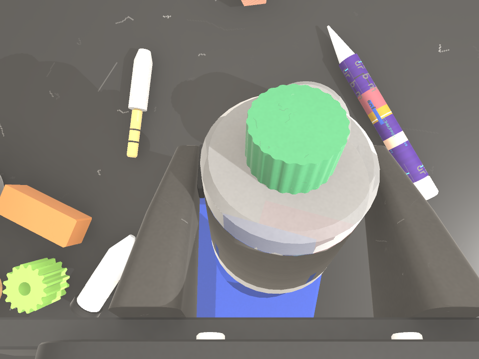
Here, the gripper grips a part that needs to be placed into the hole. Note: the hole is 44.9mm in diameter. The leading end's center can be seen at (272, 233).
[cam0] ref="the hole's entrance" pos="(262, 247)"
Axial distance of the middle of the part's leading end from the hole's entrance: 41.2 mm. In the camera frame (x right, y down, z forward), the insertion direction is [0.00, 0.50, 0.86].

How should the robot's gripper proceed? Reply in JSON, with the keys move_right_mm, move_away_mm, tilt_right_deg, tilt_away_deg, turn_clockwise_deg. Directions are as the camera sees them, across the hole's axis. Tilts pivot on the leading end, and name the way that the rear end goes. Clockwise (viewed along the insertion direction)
{"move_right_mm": -2.6, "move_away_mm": 8.9, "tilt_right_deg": 0, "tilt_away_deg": 0, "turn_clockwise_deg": 0}

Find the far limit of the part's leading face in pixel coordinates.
(281, 186)

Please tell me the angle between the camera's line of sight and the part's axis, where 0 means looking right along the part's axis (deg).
22.6

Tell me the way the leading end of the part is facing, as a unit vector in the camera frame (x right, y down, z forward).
[0.00, 0.51, 0.86]

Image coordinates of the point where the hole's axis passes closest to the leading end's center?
(269, 209)

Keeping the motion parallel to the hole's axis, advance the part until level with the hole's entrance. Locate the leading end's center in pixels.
(264, 267)
